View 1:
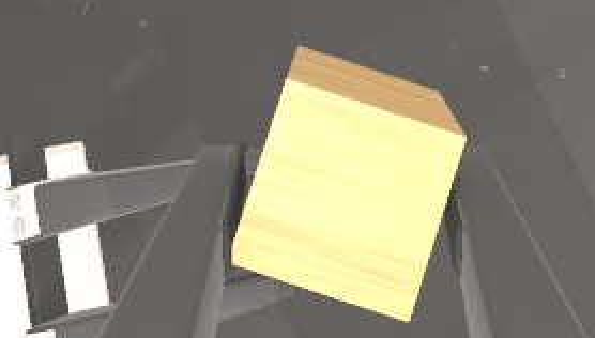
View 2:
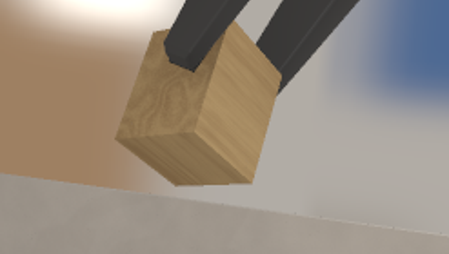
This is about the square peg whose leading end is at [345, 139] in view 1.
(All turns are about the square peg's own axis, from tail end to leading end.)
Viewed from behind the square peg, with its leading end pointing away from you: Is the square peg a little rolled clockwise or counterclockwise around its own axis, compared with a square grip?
Clockwise
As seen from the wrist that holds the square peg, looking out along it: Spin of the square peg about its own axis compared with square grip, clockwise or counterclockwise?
Clockwise
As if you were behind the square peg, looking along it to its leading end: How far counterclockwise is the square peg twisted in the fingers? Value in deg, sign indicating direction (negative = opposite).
-18
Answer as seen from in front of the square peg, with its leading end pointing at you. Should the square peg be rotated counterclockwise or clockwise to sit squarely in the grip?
Clockwise
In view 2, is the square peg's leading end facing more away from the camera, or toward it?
Toward
